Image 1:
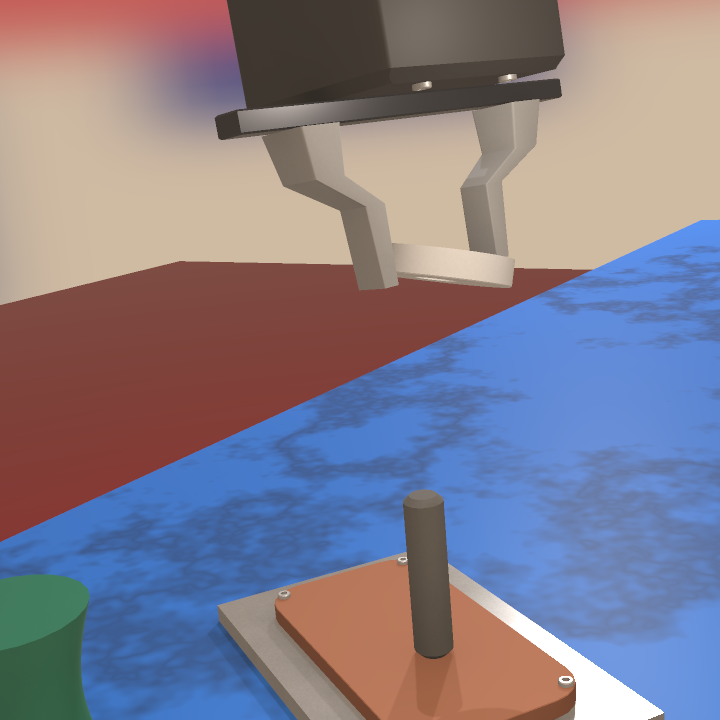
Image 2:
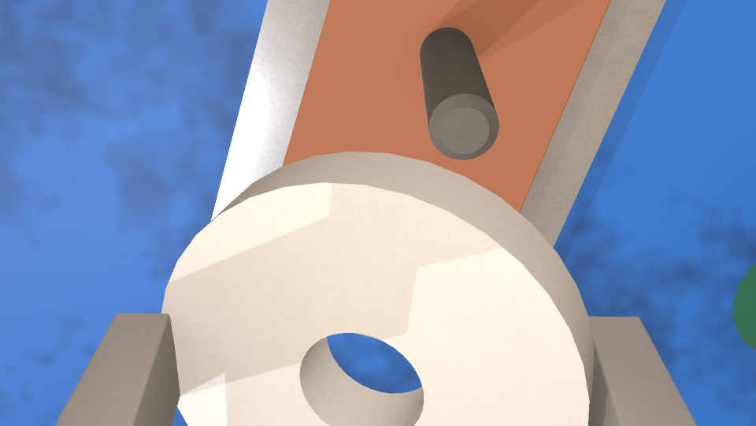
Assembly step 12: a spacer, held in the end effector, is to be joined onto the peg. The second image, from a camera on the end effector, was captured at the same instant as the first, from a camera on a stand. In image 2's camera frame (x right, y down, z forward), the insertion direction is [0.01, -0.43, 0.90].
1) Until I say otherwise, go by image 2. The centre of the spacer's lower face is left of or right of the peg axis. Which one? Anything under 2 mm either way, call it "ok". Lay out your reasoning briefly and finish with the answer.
Leading end at [383, 343], peg at [464, 131]
Gap along the axis ≈ 61.0 mm
Pushed straight on, it lands at [385, 138]
Its miss has a component of 79.6 px left
Scale that way ≈ 5.97 px/mm
Offset = 79.6 / 5.97 = 13.3 mm
=> left
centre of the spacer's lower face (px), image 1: [436, 279]
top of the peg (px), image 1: [422, 494]
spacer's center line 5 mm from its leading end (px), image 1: [438, 262]
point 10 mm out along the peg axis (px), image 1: [420, 462]
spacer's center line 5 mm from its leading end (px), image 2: [369, 371]
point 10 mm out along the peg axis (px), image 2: [469, 152]
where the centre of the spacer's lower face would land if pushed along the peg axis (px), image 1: [449, 480]
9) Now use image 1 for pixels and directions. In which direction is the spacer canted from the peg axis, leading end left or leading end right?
left
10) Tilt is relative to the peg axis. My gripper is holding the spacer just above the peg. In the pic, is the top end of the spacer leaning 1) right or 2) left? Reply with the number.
1
